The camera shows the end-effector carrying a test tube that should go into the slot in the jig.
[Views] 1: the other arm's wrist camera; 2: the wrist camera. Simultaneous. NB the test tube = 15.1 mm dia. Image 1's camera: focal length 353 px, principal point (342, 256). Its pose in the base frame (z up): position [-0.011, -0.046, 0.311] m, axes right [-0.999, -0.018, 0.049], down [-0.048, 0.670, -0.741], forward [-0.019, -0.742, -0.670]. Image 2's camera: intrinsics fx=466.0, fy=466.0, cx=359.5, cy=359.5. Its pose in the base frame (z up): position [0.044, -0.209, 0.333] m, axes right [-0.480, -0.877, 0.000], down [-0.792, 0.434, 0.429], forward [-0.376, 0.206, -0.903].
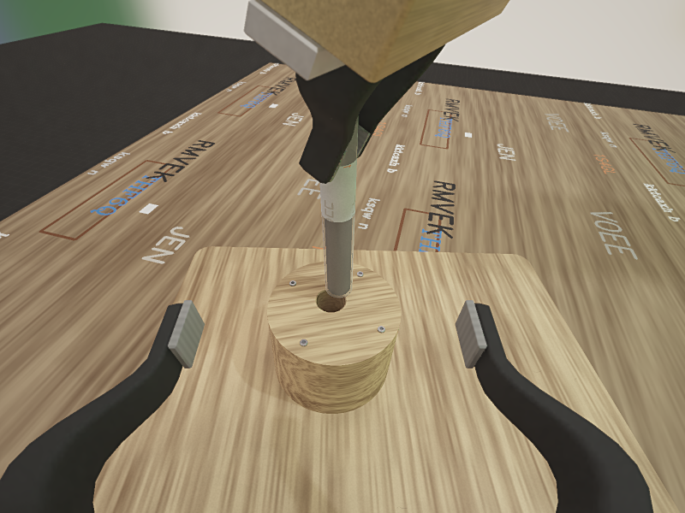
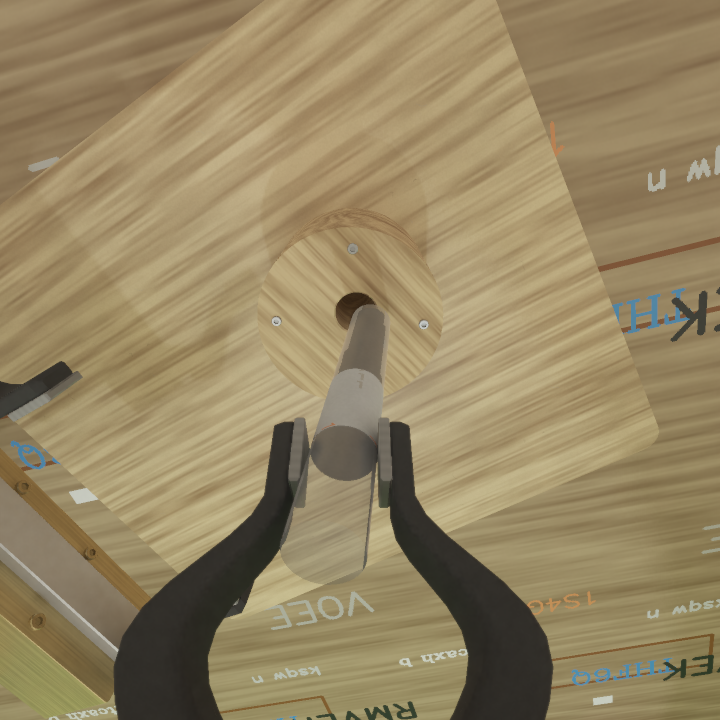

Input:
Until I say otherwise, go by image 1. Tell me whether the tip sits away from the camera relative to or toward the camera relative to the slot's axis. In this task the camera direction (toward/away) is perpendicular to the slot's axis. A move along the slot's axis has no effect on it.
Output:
Away

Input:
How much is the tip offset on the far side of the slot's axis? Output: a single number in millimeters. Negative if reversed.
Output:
4.3

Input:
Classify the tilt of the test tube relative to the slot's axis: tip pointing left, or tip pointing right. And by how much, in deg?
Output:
3 degrees right

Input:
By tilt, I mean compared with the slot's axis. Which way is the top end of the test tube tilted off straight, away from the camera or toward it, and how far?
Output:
Toward the camera, 5 degrees
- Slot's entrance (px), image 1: (330, 300)
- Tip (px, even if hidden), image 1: (338, 288)
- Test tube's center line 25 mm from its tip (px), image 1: (338, 258)
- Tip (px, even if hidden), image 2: (370, 322)
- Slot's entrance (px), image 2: (356, 313)
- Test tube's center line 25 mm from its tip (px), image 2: (365, 348)
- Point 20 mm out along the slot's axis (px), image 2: (355, 332)
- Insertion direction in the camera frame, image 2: [0.00, -0.43, 0.90]
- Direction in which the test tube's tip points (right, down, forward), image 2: [0.09, -0.43, 0.90]
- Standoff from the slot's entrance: 5.7 mm
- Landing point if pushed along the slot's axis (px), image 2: (370, 317)
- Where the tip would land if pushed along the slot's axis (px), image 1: (338, 295)
